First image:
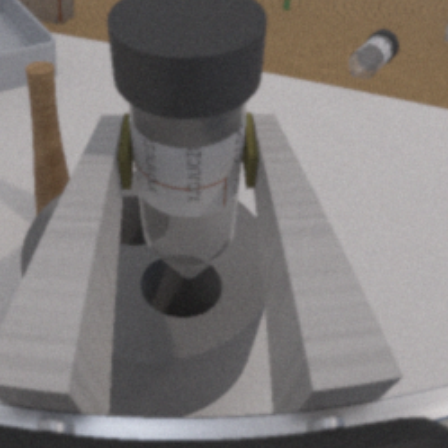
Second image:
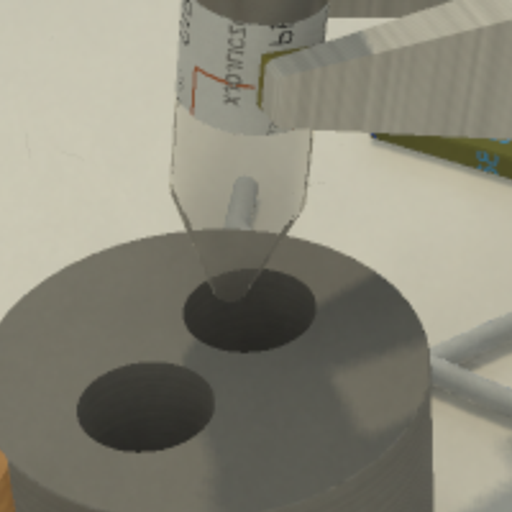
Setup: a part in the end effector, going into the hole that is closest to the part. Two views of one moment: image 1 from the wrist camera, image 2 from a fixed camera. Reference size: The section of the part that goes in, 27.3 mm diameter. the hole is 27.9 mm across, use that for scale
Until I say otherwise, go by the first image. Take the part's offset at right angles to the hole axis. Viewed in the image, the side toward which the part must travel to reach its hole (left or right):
Left
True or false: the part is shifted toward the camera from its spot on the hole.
False
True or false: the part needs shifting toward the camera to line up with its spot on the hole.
True
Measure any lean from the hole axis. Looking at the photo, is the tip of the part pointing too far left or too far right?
It's pointing too far right.
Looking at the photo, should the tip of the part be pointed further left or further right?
It should be pointed further left.
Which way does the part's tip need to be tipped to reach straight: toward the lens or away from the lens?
Toward the lens, by 8°.
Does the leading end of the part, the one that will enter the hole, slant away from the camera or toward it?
away
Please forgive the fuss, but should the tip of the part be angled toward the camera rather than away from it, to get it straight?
Yes
